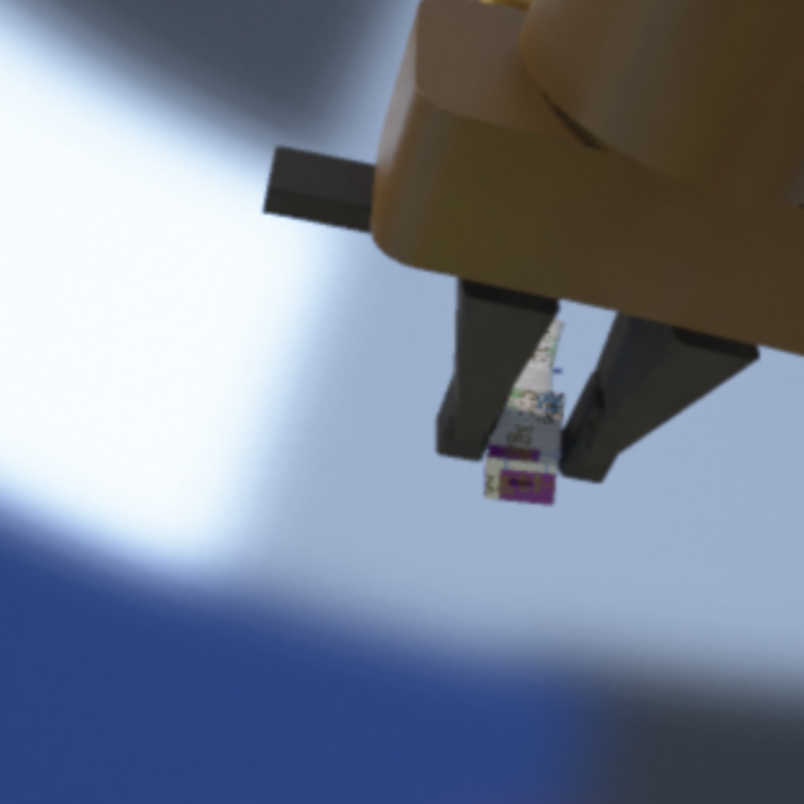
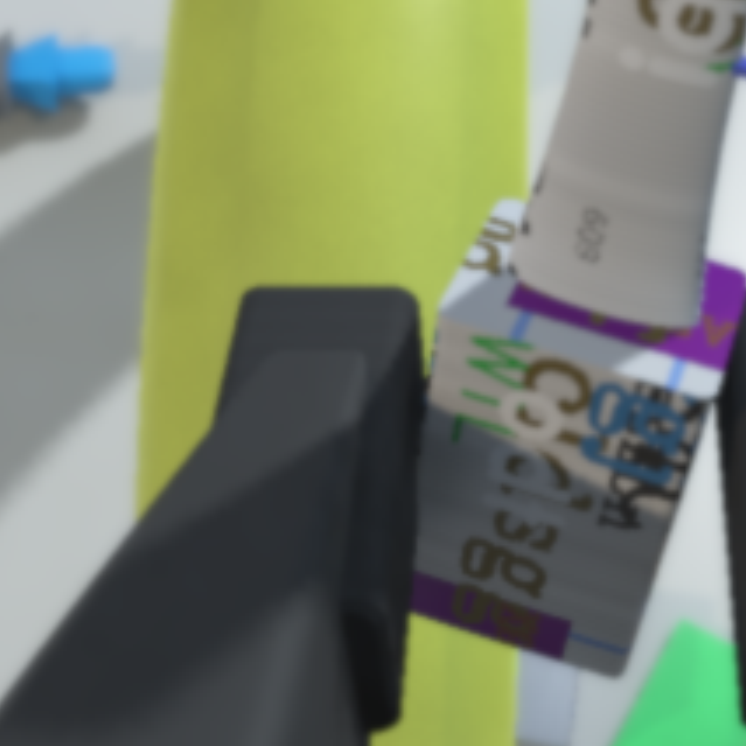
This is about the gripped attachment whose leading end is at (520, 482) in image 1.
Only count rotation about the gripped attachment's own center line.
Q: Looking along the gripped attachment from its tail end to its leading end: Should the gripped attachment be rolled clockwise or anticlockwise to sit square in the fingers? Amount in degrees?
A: Anticlockwise, 14.9 deg
